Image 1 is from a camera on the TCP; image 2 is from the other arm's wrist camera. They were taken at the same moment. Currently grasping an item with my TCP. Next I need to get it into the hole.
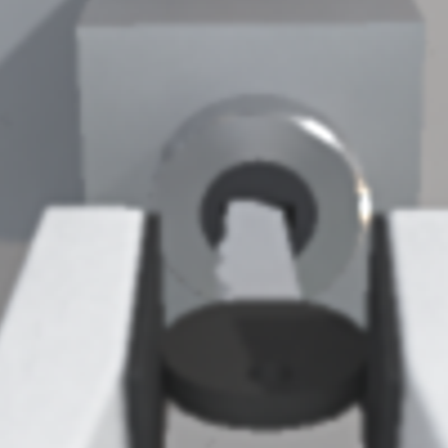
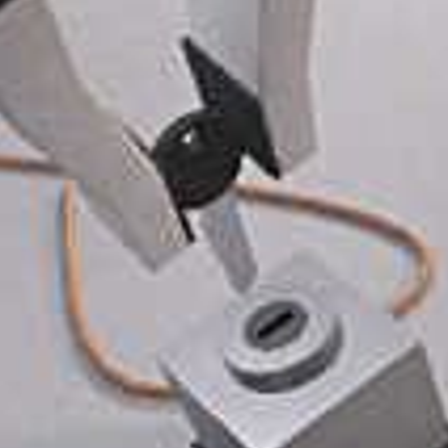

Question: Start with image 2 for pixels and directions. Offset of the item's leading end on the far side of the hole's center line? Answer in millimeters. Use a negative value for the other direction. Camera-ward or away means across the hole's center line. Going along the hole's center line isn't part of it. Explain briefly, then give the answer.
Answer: Image 2: tip at [242, 289], hole at [275, 325]
Image 1: tip at [241, 213], hole at [258, 215]
Let g be the gap along the axis, d the offset away from image 2's camera, and s the offset to the right in image 2
s ≈ -3.4 mm
In image 2 it looks 9.9 mm out along the axis: 0.72 g + 0.69 d + 0.01 s = 9.9
In image 1 it looks -0.3 mm out along the axis: 0.38 g - 0.87 d + 0.31 s = -0.3
Solving: g = 10.3 mm, d = 3.6 mm
So: 3.6

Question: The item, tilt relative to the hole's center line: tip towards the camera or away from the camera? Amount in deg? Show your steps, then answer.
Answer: Tip at [242, 289]
30 mm back along its center line: [204, 182]
If it were straight, that would be at [197, 187]
The difference has a component of 1.2 px away from the camera
At about 3.08 px/mm, that's 1.2 / 3.08 = 0.4 mm
Its tail end leans asin(0.4 / 30) = 1° that way, so its tip points towards the camera
So: Towards, 1°

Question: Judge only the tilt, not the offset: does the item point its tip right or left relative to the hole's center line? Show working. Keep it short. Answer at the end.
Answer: Tip at [242, 289]
30 mm back along its center line: [204, 182]
If it were straight, that would be at [197, 187]
The difference has a component of 8.4 px right
At about 5.09 px/mm, that's 8.4 / 5.09 = 1.7 mm
Its tail end leans asin(1.7 / 30) = 3° that way, so its tip points left
So: Left

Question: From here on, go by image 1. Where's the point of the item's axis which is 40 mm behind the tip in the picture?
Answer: [268, 383]

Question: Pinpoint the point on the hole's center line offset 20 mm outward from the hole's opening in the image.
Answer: [261, 284]

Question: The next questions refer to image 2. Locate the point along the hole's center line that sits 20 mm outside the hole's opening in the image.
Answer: [247, 261]

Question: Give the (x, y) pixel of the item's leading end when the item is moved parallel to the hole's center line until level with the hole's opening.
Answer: [256, 321]

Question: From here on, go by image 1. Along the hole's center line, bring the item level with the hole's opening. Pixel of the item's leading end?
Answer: [241, 181]

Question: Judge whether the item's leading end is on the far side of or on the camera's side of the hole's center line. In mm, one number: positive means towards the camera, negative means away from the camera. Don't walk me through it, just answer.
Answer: 4.6
